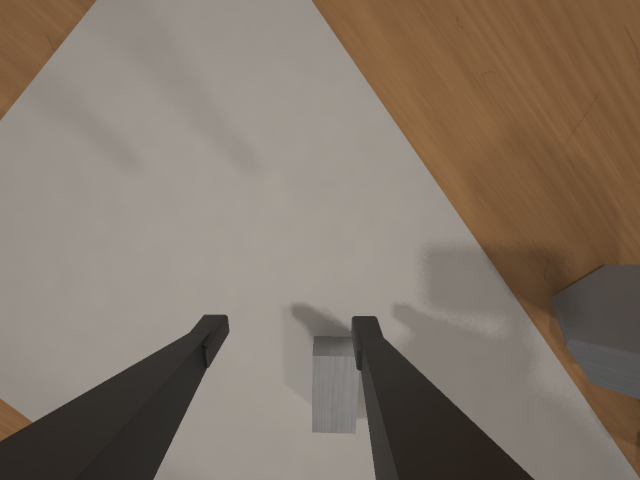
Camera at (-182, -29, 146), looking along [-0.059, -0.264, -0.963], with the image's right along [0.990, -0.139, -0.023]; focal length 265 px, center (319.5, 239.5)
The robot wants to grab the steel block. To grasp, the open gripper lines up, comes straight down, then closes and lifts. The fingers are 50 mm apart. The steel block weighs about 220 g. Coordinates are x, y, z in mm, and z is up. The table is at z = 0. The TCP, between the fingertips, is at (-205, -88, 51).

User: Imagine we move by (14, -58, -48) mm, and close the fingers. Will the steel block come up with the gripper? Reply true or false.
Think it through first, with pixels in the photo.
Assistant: Open fingertips: (297, 357) and (376, 358)
Their height above the table: 4 mm
Way in: clear.
The fingers overlap it by 15 mm from their tips.
Width at the pads: 26 mm
Once gripped, the pads press on it head-on.
Weight: about 220 g
Center of mass: (334, 384), 15 mm horizontally from the middle of where it's gripped
The pads can hold that.
Answer: true

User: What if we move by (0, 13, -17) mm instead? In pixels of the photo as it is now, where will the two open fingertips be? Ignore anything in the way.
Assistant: (235, 278) and (344, 279)

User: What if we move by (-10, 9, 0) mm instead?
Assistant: (199, 306) and (323, 307)

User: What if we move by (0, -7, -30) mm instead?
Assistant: (252, 303) and (348, 304)
